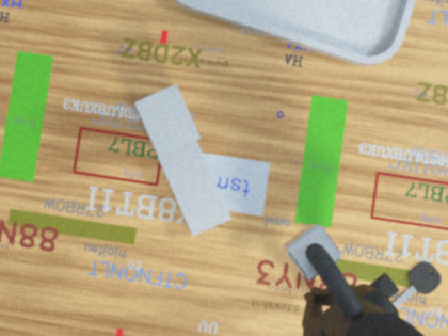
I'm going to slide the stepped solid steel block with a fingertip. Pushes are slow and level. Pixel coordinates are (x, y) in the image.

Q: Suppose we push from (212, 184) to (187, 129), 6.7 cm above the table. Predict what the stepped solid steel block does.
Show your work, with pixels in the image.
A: In the image, it goes mostly up.
The center of mass is at (173, 140).
The push's line passes right of the center of mass.
Pushing up, right of the center of mass, turns it counterclockwise.
Answer: It slides, and turns counterclockwise by about 15° (seen from above).
